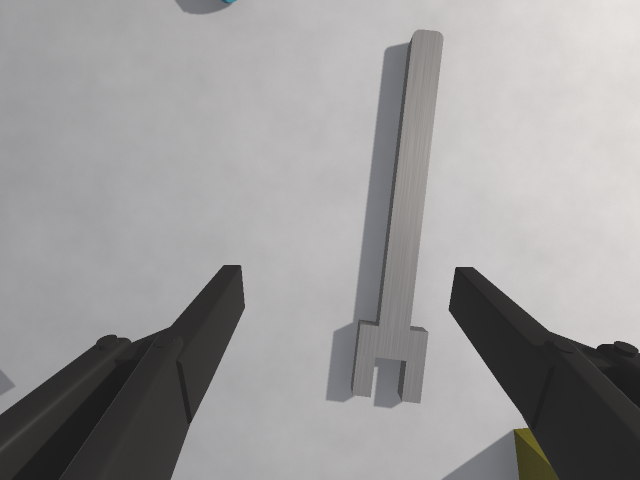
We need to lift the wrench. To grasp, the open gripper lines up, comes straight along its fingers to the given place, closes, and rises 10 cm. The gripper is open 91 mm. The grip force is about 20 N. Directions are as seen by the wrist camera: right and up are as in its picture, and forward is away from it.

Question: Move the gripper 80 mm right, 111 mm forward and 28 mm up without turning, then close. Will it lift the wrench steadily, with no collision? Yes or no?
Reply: Yes

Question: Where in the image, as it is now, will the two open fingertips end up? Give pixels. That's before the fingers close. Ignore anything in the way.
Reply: (377, 230) and (491, 231)

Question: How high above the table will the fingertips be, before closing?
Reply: 8 mm

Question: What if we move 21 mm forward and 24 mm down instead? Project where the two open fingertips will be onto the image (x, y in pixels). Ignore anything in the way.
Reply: (253, 327) and (434, 329)

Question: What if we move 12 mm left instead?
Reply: (215, 287) and (423, 289)
